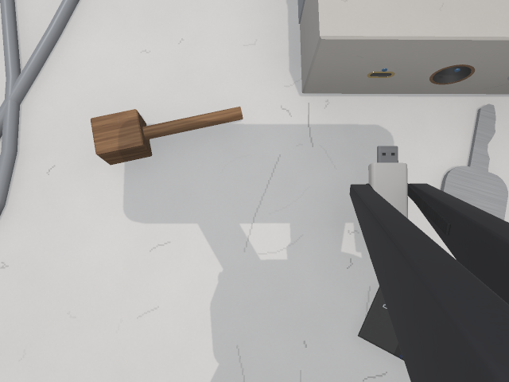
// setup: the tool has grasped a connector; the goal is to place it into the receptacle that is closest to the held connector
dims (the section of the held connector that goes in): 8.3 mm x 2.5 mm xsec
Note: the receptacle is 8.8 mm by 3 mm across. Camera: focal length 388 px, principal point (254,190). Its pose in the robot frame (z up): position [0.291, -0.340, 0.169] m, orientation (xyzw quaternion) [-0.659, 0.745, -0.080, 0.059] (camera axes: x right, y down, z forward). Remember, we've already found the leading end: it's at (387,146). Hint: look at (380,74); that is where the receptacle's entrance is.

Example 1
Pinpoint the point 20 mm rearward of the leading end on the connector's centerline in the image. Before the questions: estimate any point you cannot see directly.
(387,196)

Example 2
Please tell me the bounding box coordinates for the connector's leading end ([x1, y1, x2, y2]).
[376, 145, 398, 147]

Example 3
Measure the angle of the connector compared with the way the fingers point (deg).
65.4°

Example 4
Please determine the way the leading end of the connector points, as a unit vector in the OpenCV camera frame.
[0.01, -1.00, 0.07]

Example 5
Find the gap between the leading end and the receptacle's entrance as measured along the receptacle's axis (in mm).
30 mm

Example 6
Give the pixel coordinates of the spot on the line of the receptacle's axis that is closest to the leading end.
(386,144)

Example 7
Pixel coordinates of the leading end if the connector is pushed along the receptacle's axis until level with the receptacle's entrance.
(382,77)

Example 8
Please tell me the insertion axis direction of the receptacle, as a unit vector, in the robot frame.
[0.99, -0.12, 0.00]

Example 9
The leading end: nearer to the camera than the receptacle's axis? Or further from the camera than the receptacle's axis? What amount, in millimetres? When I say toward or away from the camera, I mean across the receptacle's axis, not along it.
Further, 2 mm

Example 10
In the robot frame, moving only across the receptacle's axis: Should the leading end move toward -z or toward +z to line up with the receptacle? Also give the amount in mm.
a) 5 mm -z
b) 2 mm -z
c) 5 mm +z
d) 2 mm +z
d

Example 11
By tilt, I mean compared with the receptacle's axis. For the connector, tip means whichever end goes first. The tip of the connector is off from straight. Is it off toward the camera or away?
toward

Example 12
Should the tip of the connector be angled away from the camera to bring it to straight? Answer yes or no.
yes

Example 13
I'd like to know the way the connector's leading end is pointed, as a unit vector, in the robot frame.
[0.98, -0.13, 0.13]

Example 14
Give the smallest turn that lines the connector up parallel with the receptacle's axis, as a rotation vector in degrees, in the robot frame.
[1, 8, 1]

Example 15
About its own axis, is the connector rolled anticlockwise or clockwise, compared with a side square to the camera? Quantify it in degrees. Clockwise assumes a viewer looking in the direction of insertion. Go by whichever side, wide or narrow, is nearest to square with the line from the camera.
Clockwise, 17.9°

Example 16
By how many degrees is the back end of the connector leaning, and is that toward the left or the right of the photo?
3.5°, toward the left.

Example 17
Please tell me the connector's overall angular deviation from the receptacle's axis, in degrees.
7.7°
